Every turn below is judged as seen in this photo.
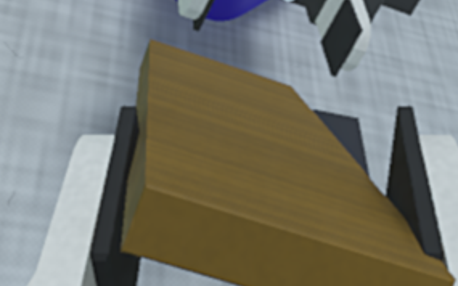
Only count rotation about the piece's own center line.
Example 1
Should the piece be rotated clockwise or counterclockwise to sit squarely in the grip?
Counterclockwise
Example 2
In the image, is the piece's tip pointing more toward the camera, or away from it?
Away
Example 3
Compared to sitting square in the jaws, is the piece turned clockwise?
Yes
